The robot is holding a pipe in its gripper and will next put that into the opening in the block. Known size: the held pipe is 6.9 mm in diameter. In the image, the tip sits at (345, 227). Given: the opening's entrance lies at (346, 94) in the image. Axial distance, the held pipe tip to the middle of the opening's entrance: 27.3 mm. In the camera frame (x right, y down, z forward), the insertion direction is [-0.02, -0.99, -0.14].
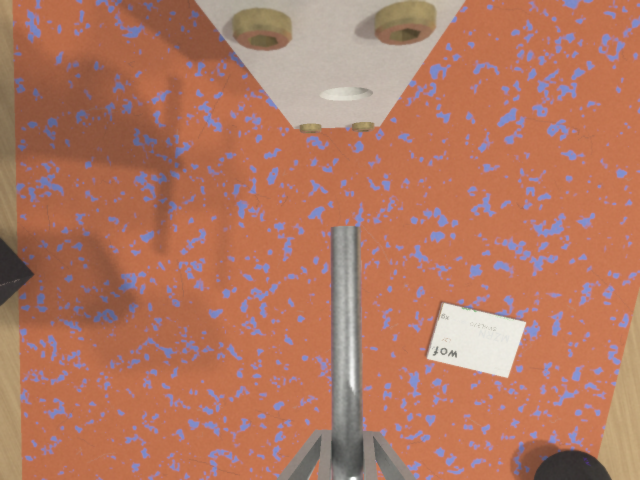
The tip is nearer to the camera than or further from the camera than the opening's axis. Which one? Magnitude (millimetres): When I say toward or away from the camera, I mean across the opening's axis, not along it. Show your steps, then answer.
Tip at (345, 227), opening at (346, 94)
Gap along the axis ≈ 27.3 mm
Pushed straight in, it lands at (344, 101)
Its miss has a component of 7.5 px further from the camera
Scale that way ≈ 1.16 px/mm
Offset = 7.5 / 1.16 = 6.5 mm
Final answer: Further, 6.5 mm

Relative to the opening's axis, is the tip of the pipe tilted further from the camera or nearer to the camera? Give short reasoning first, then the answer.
If it were straight, the pipe would be seen about 96° from end-on
It's seen about 84° from end-on
Its rear end leans 96 - 84 = 12° nearer to the camera, so its tip points further from the camera
Final answer: Further
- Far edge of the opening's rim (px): (346, 99)
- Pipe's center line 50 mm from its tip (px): (347, 456)
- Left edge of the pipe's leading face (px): (330, 227)
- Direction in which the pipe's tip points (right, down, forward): [0.00, -1.00, 0.07]
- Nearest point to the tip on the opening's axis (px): (347, 231)
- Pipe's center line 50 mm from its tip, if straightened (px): (347, 428)
